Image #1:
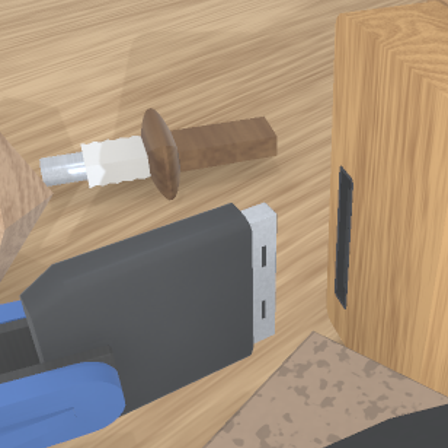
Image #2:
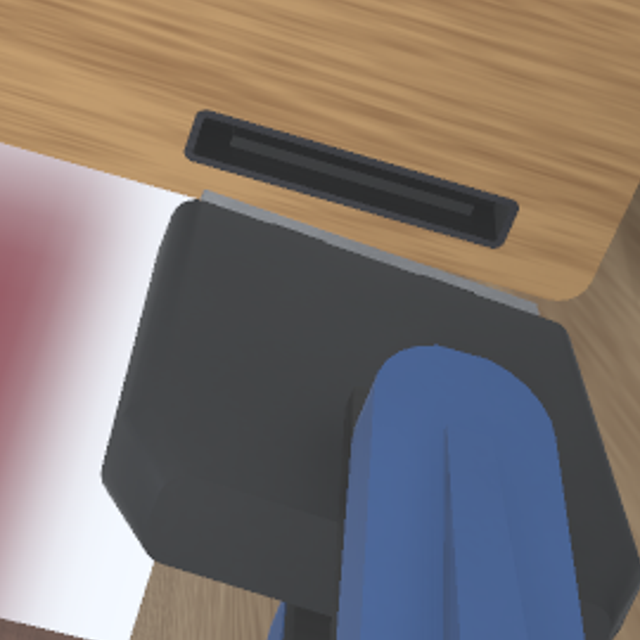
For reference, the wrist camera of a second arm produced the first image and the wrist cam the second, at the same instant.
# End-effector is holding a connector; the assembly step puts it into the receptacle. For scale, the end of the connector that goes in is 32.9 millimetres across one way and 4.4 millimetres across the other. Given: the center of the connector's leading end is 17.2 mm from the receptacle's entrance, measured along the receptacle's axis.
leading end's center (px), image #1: (270, 272)
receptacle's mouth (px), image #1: (343, 241)
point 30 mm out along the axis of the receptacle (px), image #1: (205, 276)
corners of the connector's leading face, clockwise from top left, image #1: (265, 201), (277, 213), (275, 334), (265, 321)
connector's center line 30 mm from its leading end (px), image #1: (129, 330)
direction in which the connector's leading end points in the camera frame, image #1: [0.81, -0.33, 0.48]
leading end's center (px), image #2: (364, 266)
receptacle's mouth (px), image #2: (352, 180)
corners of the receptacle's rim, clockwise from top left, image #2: (204, 116), (511, 206), (495, 241), (192, 153)
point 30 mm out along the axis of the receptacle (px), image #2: (339, 375)
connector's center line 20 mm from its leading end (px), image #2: (369, 376)
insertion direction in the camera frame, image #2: [0.01, -0.42, 0.91]
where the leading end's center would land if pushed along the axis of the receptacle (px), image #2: (369, 164)
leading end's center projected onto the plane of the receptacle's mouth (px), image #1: (347, 252)
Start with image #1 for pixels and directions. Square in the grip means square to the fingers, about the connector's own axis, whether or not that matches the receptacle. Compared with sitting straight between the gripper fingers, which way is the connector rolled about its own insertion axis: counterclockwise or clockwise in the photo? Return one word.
clockwise
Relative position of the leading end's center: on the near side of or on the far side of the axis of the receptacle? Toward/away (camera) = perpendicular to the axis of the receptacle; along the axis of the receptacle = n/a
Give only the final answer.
near side
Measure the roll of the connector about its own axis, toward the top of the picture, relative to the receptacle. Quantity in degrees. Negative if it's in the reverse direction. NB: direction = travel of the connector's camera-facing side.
-3
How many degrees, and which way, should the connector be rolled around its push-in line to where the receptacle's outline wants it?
3° counterclockwise.
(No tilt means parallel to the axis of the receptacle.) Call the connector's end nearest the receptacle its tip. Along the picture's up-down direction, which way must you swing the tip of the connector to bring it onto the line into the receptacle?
Downward
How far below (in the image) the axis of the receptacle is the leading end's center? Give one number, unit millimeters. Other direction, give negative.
2.4
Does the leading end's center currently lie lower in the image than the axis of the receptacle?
yes
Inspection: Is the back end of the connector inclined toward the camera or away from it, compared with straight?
The back end is inclined 9° toward the camera.
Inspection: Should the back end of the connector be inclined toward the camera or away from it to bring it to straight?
The back end should be inclined 9° away from the camera.
